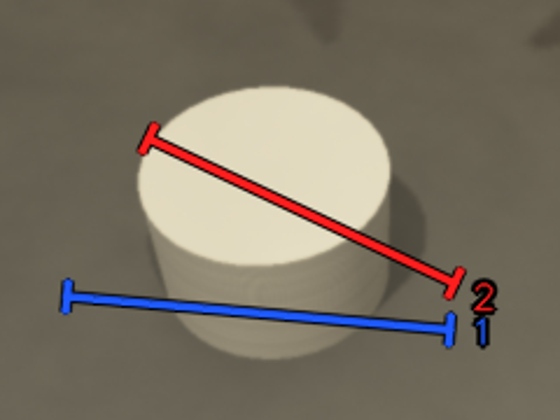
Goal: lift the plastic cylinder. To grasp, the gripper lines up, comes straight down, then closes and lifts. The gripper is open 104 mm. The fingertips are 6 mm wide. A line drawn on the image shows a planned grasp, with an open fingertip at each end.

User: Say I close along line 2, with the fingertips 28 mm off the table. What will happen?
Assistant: It's held firmly, and lifts cleanly.
